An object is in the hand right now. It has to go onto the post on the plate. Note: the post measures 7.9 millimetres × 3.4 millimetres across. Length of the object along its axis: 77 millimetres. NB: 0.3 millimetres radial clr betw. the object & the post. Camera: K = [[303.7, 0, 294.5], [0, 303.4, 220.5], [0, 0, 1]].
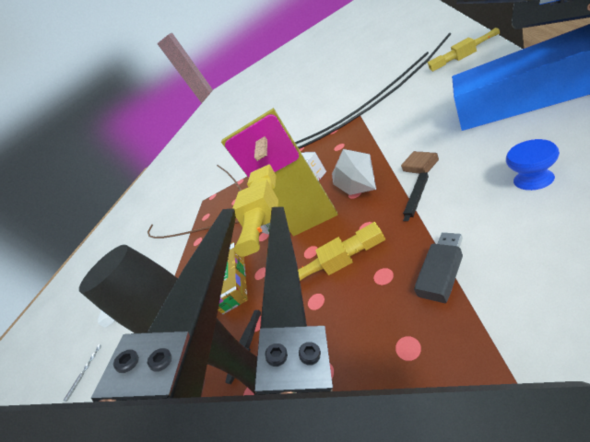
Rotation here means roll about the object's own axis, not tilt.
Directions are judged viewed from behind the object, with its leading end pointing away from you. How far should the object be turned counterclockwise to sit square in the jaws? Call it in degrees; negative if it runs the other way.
-23
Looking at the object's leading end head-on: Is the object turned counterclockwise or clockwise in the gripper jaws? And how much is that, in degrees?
23 deg clockwise
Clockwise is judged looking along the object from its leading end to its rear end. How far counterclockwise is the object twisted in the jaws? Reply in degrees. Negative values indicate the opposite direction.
-23
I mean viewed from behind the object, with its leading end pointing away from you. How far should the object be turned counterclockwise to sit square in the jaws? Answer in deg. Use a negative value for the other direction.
-23
